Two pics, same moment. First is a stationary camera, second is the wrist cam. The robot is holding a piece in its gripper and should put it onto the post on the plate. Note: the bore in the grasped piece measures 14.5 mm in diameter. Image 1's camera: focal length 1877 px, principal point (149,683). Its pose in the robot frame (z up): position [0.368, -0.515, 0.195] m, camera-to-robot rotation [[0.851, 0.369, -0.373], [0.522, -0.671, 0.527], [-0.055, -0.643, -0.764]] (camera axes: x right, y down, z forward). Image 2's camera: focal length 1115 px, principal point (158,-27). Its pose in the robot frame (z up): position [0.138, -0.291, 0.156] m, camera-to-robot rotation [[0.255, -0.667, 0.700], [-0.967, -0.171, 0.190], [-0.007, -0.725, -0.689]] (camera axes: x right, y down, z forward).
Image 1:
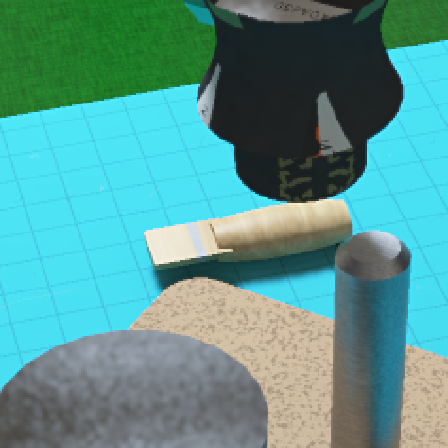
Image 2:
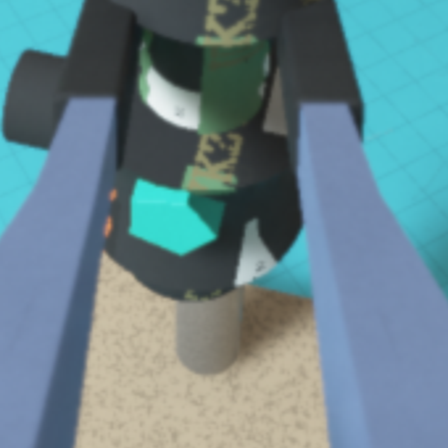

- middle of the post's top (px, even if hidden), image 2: (213,206)
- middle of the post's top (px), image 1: (373,247)
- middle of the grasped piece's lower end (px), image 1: (300,162)
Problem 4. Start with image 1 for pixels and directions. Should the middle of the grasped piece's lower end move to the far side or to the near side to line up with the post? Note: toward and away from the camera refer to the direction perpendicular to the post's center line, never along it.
near side
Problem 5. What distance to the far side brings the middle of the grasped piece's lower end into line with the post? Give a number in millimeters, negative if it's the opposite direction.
-8
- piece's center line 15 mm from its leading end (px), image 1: (299,87)
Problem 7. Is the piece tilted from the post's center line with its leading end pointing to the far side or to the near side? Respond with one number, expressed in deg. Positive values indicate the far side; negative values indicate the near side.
1.8
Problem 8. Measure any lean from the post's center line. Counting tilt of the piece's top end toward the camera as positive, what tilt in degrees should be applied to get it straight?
-1.8°
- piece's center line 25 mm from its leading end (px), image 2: (197,143)
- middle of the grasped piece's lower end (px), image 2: (189,238)
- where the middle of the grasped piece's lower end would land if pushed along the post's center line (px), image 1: (300,220)
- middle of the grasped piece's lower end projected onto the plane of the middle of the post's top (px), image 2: (188,278)
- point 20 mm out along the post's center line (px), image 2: (217,135)
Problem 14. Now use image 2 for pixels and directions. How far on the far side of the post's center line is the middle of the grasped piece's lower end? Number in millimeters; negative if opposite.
-15
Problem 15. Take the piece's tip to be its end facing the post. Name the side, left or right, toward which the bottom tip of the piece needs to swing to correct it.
right
